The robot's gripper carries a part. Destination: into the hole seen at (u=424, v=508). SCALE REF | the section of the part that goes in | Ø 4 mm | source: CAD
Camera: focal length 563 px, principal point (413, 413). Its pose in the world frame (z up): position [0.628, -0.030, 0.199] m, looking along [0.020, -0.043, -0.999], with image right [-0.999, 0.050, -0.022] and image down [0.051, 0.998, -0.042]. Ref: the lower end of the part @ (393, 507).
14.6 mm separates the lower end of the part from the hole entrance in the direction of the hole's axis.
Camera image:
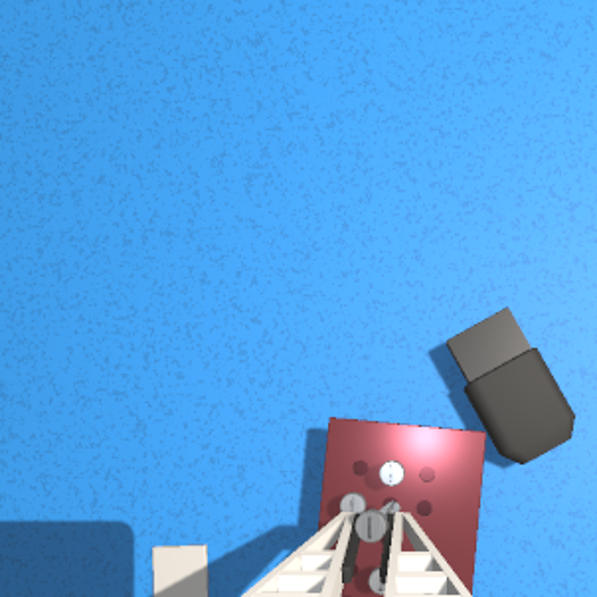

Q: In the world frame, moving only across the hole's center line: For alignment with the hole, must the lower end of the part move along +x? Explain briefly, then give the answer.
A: Move right ≈ 8.8 mm, along [-1.00, 0.05, 0.00]
Move down in the image ≈ 2.0 mm, along [0.05, 1.00, 0.00]
x: 8.8 × -1.0 + 2.0 × 0.05 = -8.7 mm
=> No
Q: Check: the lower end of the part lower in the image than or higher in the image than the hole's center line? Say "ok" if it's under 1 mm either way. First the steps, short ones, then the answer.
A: Tip at (393, 507), hole at (424, 508)
Gap along the axis ≈ 14.6 mm
Pushed straight in, it lands at (396, 501)
Its miss has a component of 6.2 px up in the image
Scale that way ≈ 3.2 px/mm
Offset = 6.2 / 3.2 = 1.9 mm
=> Higher
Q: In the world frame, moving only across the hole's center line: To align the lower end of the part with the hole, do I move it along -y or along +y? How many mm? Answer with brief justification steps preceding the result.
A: Move right ≈ 8.8 mm, along [-1.00, 0.05, 0.00]
Move down in the image ≈ 2.0 mm, along [0.05, 1.00, 0.00]
y: 8.8 × 0.05 + 2.0 × 1.0 = 2.4 mm
=> 2.4 mm +y
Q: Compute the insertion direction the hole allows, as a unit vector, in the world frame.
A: [0.00, 0.00, -1.00]
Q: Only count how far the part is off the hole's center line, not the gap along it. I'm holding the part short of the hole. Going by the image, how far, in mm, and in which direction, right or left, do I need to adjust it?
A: 8.8 mm, right
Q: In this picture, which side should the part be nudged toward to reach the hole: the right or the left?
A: It should be nudged toward the right.
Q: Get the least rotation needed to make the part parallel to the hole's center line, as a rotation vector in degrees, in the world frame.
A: [2, -8, 0]
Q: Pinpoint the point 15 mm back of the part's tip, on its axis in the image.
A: (382, 517)
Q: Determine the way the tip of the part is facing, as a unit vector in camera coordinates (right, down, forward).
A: [0.16, 0.00, 0.99]
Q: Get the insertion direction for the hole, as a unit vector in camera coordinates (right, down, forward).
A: [0.02, 0.04, 1.00]
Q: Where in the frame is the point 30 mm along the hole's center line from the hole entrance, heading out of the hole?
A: (423, 522)
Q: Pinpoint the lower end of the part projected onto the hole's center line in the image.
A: (424, 514)
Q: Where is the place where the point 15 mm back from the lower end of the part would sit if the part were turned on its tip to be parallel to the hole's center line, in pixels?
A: (390, 515)
